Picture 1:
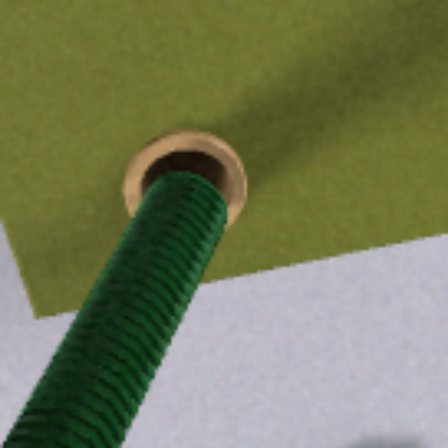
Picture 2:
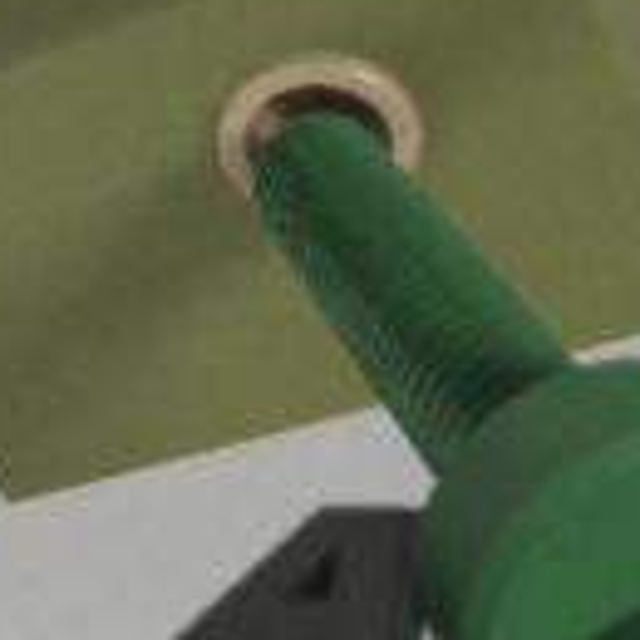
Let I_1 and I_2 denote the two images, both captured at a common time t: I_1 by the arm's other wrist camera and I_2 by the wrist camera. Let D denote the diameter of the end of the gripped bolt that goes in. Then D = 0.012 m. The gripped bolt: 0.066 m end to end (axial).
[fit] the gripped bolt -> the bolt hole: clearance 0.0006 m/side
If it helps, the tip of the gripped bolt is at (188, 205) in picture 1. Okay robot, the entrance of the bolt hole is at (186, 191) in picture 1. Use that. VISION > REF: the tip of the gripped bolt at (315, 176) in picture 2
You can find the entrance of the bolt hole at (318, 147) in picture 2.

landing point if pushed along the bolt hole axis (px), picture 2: (318, 147)
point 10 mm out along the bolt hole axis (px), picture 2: (310, 221)
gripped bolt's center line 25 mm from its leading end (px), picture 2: (412, 301)
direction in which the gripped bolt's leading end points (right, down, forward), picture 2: [-0.43, -0.39, 0.81]
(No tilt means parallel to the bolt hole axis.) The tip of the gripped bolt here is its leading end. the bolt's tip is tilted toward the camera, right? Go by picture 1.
yes
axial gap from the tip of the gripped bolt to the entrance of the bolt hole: 4.0 mm
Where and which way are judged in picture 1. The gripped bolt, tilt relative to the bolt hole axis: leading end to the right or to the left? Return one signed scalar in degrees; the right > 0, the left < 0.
24.5
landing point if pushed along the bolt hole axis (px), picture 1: (186, 191)
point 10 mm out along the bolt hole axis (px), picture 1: (192, 225)
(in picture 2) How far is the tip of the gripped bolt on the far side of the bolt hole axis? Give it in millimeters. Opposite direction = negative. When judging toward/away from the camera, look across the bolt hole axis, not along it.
0.0
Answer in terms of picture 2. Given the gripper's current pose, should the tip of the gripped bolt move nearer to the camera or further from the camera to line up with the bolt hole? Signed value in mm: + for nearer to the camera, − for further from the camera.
0.0
